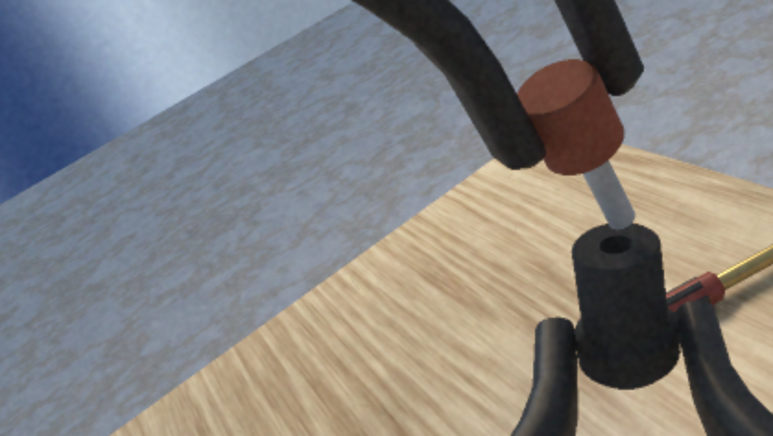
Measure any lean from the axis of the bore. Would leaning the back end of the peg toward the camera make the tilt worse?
Yes

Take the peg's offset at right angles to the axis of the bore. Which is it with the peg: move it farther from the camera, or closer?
Move it closer to the camera, 3 mm.

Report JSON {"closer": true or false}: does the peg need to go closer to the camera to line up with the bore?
{"closer": true}

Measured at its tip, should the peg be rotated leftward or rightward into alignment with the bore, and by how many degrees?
Leftward, 15.6°

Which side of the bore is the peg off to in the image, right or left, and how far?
Right, 2 mm

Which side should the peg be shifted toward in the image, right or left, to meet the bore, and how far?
Left, 2 mm

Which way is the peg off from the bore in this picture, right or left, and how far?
Right, 2 mm
